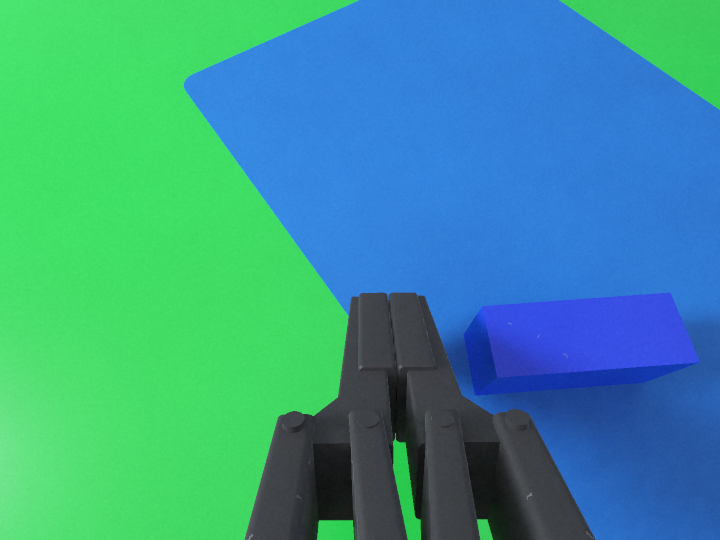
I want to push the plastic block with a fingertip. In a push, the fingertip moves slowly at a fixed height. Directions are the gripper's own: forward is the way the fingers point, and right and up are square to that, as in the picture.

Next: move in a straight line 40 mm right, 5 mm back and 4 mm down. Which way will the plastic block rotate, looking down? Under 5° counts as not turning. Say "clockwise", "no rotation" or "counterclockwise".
no rotation
